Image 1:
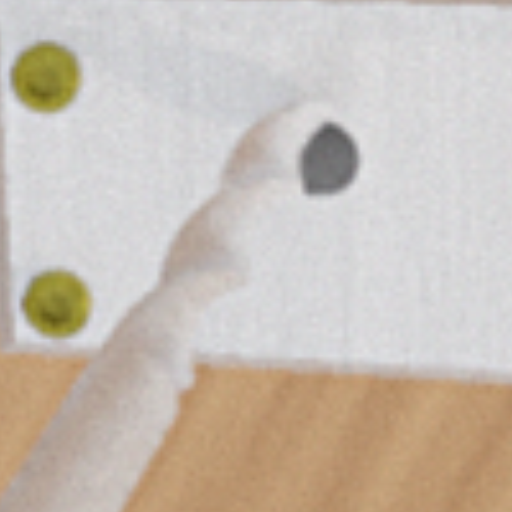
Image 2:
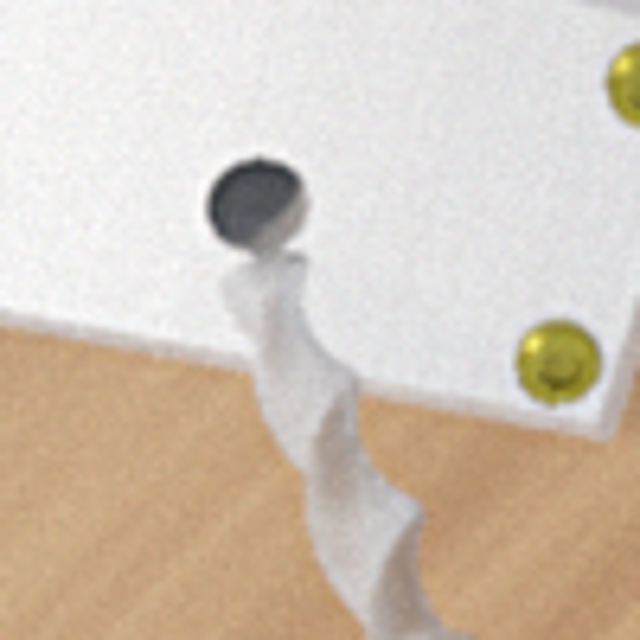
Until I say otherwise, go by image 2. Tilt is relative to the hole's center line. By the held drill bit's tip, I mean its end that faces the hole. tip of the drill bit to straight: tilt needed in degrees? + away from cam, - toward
+2°
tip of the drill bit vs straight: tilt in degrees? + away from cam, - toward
-2°
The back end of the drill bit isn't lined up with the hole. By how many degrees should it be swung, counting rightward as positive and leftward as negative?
-5°
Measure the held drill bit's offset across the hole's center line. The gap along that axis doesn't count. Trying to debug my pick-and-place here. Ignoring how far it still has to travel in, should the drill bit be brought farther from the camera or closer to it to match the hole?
Closer
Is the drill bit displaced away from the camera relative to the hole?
Yes
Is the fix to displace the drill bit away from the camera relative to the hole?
No
